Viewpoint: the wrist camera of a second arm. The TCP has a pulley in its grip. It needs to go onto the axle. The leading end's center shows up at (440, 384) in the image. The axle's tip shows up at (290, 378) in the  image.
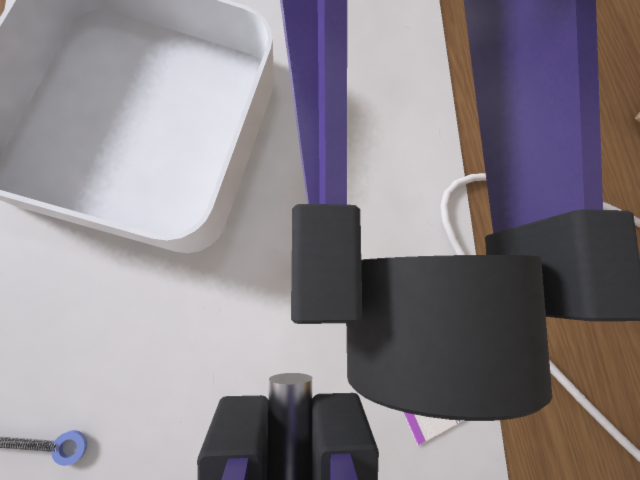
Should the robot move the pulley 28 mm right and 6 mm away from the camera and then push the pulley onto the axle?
Not yet. That move goes the wrong way. Move the pulley 28 mm left and 6 mm away from the camera. Then push it straight on.

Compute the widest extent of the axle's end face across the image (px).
44

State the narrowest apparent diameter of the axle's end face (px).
11

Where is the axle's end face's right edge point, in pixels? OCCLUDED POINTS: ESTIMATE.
(312, 378)

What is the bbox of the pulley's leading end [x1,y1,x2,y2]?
[347, 361, 552, 423]

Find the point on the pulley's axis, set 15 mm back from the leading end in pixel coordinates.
(436, 297)

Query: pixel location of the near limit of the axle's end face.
(286, 384)

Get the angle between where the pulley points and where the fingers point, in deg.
2

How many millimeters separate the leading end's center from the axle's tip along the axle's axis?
1 mm

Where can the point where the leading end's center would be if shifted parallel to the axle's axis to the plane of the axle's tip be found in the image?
(440, 391)

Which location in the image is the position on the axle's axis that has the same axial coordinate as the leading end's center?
(290, 371)

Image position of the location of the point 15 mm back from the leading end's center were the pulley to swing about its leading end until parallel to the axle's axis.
(436, 297)

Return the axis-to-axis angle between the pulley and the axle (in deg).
2
